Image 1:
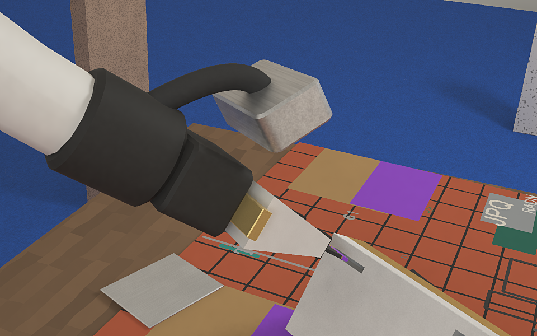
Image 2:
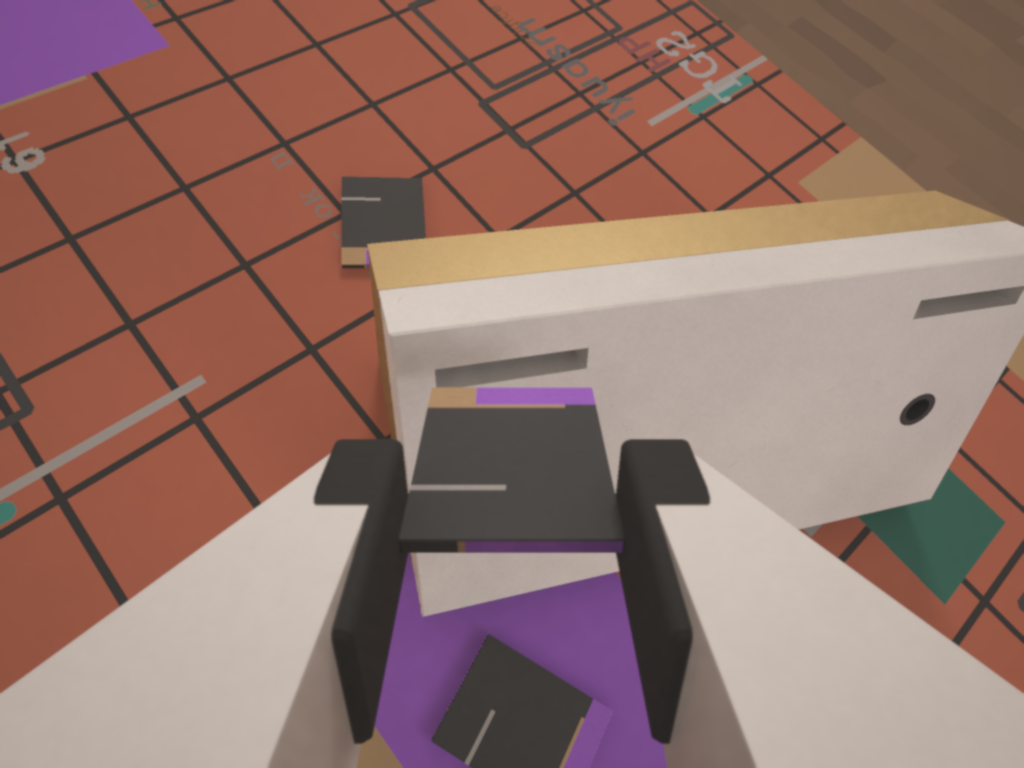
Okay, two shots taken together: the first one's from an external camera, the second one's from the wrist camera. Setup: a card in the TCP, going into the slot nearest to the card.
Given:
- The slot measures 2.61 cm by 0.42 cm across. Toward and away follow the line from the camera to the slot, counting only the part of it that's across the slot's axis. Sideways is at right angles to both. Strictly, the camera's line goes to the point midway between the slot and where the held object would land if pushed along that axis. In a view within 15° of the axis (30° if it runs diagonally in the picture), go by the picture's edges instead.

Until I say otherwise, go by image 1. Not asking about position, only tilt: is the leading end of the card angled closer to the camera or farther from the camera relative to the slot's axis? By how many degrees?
Closer, 14 deg
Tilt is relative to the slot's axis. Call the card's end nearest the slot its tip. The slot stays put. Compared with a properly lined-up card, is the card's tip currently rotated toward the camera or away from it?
The tip is rotated 14° toward the camera.
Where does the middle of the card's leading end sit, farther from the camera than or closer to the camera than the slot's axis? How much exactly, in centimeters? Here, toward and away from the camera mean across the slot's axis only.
Farther, 0.2 cm
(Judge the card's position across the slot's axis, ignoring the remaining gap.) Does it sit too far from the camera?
Yes.
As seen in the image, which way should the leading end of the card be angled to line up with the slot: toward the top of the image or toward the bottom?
top
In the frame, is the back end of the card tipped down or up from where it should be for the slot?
up
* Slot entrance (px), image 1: (348, 260)
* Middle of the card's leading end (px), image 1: (337, 252)
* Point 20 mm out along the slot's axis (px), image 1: (329, 255)
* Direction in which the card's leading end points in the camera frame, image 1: [0.75, 0.42, 0.51]
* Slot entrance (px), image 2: (513, 369)
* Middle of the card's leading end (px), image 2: (512, 392)
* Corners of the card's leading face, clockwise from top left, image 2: (432, 386), (591, 386), (591, 398), (432, 398)
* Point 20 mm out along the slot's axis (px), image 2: (552, 446)
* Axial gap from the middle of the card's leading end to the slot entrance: 0.9 cm
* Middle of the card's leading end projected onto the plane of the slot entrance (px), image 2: (496, 360)
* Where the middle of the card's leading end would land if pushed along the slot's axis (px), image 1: (346, 255)
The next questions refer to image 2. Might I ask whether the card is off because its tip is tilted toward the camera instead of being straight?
No
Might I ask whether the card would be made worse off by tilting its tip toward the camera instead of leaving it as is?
No
